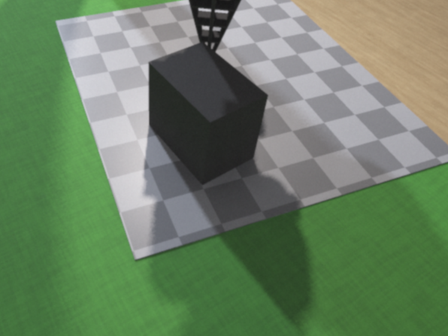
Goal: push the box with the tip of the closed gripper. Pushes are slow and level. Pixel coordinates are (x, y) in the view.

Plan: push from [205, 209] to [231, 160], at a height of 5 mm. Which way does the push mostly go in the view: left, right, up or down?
up

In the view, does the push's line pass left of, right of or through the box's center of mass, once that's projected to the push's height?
Right of it

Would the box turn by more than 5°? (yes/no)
yes
